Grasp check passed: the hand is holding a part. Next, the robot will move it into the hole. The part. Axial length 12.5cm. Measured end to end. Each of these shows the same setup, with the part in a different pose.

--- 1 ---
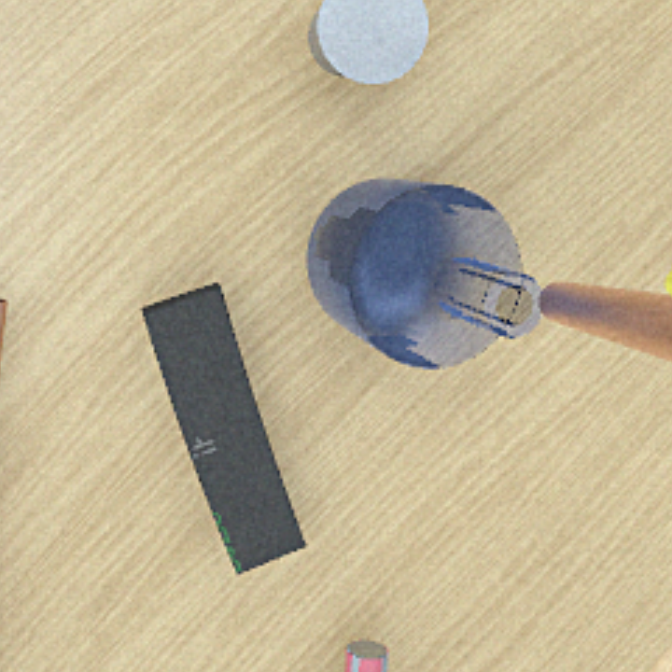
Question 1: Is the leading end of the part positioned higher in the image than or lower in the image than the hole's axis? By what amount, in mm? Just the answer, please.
higher, 3.7 mm
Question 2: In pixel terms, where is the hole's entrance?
[514, 305]
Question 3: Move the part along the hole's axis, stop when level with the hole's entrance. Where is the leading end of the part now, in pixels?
[511, 286]

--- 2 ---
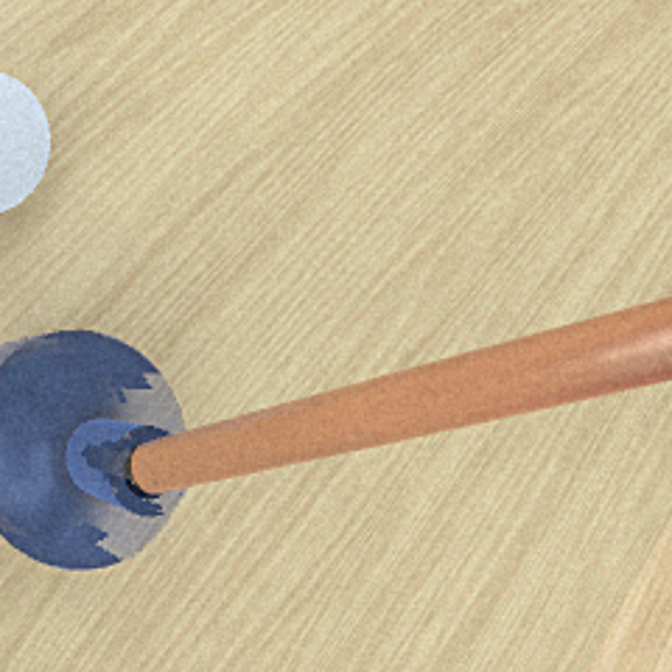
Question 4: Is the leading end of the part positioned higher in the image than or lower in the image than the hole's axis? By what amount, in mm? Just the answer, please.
higher, 0.7 mm
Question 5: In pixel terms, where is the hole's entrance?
[149, 471]
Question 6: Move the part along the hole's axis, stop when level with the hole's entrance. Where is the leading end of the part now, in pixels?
[144, 465]

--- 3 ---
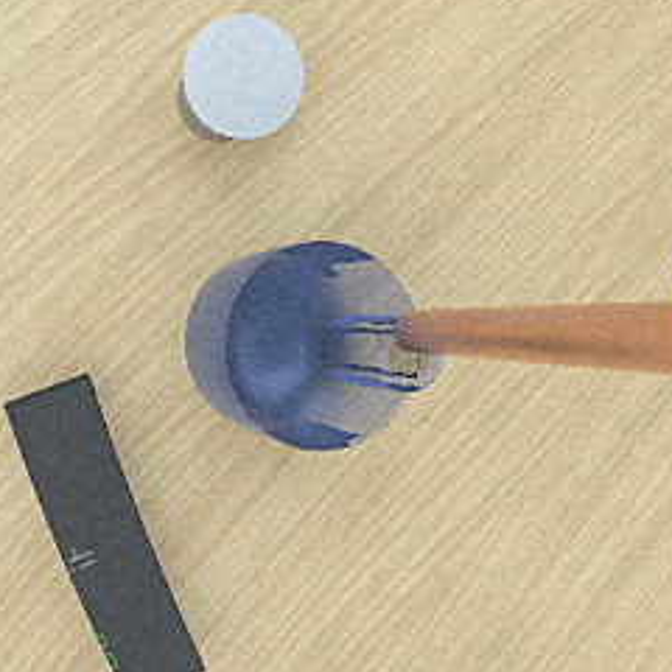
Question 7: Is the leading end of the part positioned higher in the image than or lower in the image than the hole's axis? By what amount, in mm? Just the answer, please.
higher, 4.4 mm
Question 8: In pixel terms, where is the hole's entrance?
[409, 353]
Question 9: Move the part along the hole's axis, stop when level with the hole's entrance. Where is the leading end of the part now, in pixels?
[413, 330]

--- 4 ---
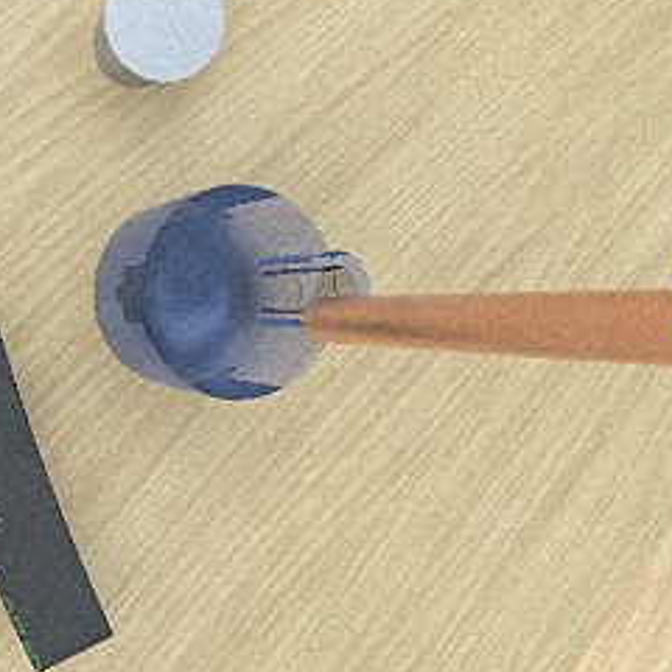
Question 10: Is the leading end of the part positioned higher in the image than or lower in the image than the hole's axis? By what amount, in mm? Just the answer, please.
lower, 5.3 mm
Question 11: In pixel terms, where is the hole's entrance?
[336, 290]
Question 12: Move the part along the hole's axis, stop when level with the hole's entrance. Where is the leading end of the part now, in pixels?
[314, 319]

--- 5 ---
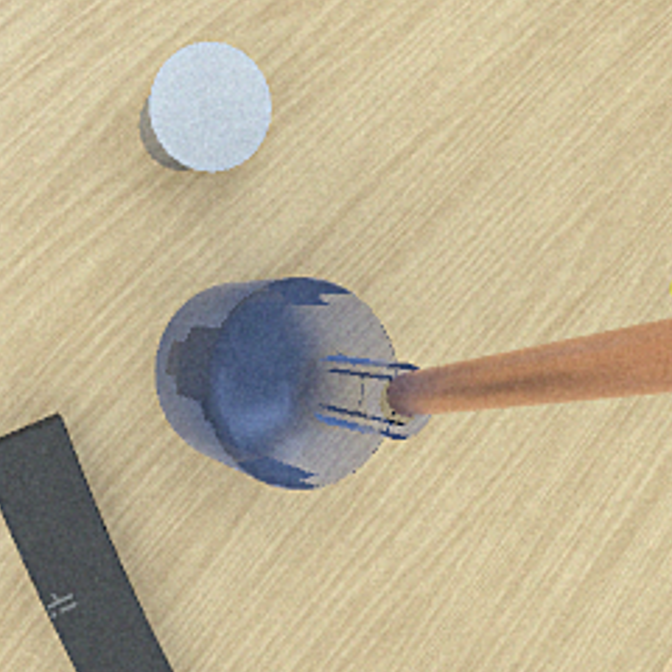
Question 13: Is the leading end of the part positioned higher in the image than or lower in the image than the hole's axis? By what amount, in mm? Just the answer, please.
higher, 1.4 mm
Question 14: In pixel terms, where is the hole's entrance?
[400, 401]
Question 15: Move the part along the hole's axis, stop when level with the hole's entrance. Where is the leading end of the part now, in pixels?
[405, 394]

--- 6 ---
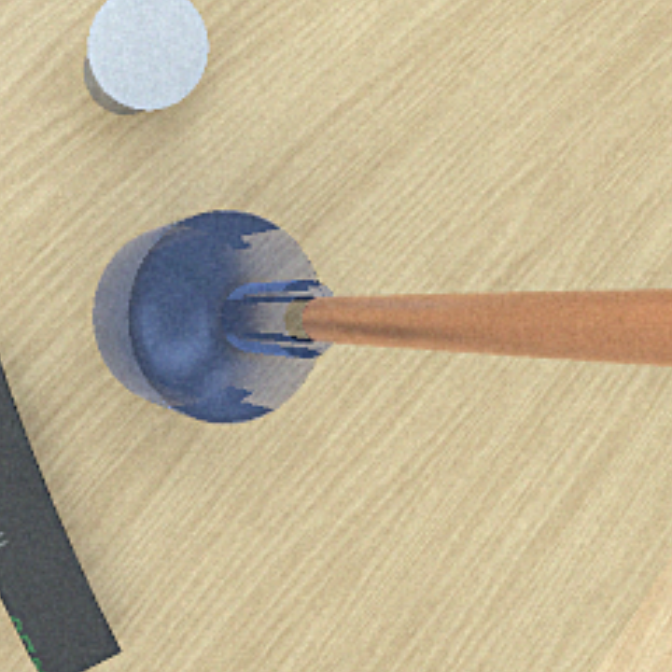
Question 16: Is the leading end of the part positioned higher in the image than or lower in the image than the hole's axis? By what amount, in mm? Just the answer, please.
0.0 mm
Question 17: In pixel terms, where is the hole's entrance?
[306, 319]
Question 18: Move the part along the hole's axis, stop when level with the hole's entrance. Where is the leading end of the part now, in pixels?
[306, 319]

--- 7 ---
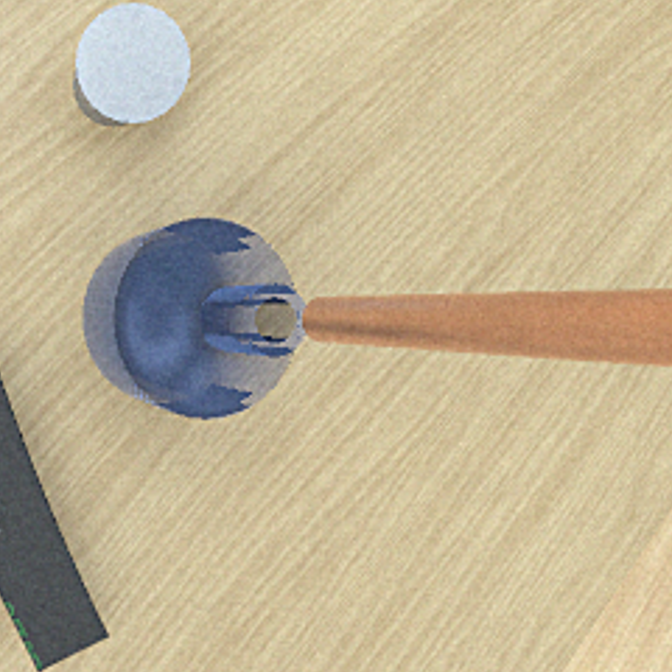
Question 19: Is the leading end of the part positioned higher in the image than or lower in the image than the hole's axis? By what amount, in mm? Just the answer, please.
higher, 0.3 mm
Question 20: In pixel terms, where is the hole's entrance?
[275, 320]
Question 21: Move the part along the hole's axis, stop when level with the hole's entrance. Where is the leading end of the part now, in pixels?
[276, 318]

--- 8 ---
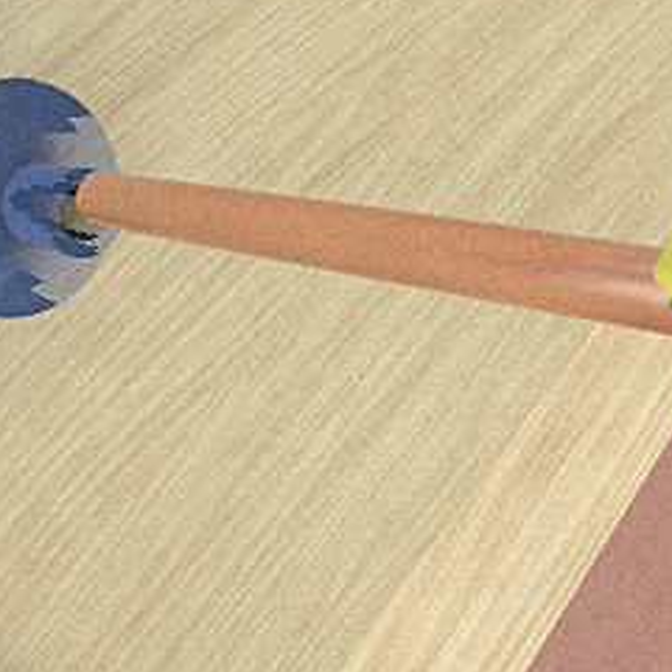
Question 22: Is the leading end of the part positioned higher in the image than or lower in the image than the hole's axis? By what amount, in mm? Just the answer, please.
higher, 2.7 mm
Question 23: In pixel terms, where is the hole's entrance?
[84, 213]
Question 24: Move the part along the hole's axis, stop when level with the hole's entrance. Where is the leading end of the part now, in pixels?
[76, 194]
